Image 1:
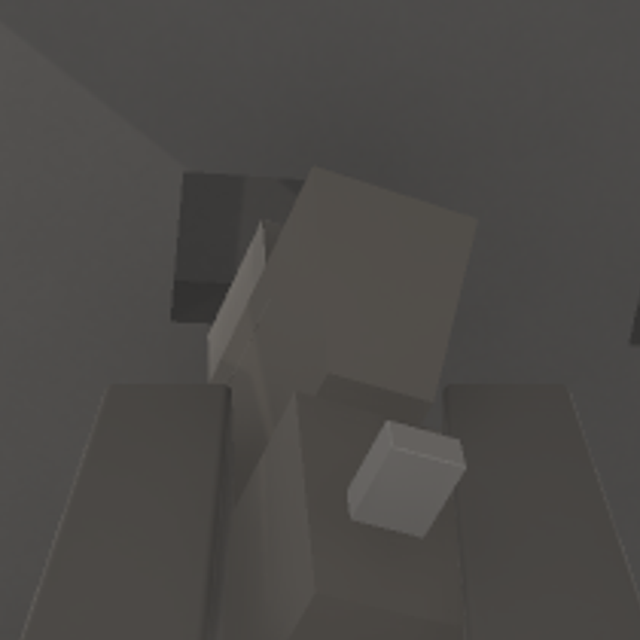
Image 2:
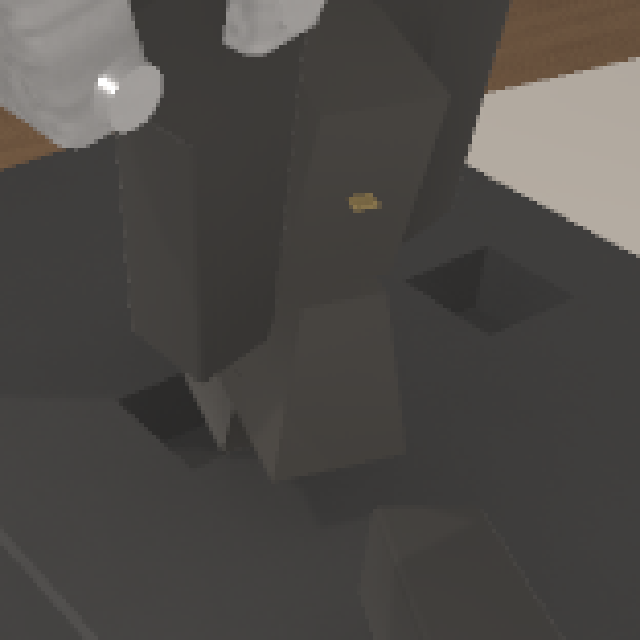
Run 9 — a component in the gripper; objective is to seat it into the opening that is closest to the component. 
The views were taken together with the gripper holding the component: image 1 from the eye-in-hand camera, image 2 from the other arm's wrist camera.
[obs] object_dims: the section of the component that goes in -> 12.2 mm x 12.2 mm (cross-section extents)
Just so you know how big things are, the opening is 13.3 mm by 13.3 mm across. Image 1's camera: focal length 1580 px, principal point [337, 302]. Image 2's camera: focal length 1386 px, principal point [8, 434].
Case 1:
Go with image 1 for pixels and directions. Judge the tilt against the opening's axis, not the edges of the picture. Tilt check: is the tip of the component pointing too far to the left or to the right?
right
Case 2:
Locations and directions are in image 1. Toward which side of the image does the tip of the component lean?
Right
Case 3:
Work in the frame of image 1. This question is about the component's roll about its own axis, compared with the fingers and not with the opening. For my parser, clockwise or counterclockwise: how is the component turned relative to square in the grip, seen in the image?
clockwise
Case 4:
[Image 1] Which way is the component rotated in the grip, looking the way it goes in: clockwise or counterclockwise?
clockwise
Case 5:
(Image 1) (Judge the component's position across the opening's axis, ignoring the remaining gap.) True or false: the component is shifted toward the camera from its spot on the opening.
False
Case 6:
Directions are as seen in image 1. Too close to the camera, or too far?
Too far.
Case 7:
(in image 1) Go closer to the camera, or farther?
Closer.
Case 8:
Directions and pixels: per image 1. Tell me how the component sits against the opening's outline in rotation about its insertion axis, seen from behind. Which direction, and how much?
Clockwise, 15 degrees
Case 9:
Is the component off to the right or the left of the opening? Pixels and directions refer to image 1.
It's off to the right.
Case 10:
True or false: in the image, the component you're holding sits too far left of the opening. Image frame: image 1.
False
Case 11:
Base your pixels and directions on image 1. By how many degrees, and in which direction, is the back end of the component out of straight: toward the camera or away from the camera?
10°, away from the camera
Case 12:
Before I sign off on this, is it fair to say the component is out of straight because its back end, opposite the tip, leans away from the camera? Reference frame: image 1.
Yes
